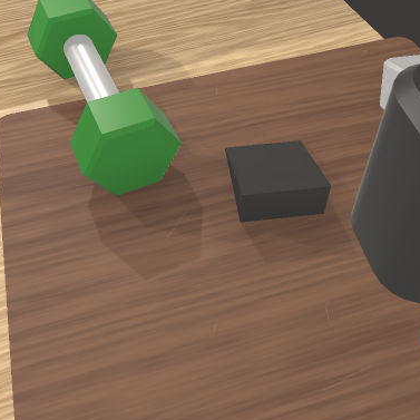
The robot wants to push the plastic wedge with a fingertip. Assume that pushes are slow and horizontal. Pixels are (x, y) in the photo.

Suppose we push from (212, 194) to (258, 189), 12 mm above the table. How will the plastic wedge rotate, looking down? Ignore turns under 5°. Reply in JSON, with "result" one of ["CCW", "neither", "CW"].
{"result": "CCW"}
